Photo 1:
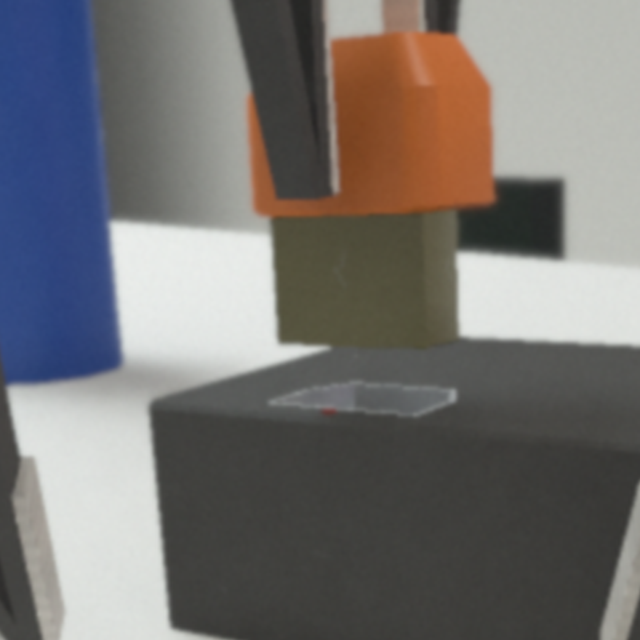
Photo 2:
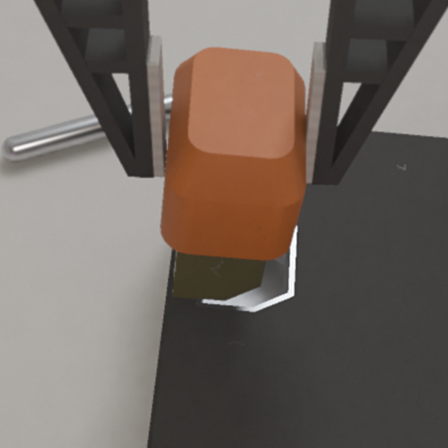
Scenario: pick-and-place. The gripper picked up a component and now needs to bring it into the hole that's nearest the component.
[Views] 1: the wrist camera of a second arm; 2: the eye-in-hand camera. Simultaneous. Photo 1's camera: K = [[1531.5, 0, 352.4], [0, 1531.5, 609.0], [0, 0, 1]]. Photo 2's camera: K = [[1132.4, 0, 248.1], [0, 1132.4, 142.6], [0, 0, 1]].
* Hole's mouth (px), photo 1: x=372, y=397
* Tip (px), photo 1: x=378, y=340
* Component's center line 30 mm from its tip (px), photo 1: x=368, y=89
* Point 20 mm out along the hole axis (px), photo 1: x=364, y=242
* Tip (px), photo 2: x=219, y=244
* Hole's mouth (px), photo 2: x=248, y=250
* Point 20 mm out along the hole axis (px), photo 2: x=257, y=181
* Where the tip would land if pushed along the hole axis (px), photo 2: x=216, y=272
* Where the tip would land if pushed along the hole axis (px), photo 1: x=382, y=407

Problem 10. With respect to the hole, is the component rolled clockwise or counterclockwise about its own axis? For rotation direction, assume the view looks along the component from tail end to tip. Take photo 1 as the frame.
Counterclockwise

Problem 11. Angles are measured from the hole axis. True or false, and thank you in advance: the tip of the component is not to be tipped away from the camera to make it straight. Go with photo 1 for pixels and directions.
False

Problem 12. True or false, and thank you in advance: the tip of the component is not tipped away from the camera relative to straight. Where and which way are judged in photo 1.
True

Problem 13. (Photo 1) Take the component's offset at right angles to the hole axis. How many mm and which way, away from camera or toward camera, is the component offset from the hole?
7 mm toward the camera.

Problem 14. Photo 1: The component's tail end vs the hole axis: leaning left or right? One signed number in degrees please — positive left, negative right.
0

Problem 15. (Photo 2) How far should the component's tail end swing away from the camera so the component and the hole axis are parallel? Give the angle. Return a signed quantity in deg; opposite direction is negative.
-1

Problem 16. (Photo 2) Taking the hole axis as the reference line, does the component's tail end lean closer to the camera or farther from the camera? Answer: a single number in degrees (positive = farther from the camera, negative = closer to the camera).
1
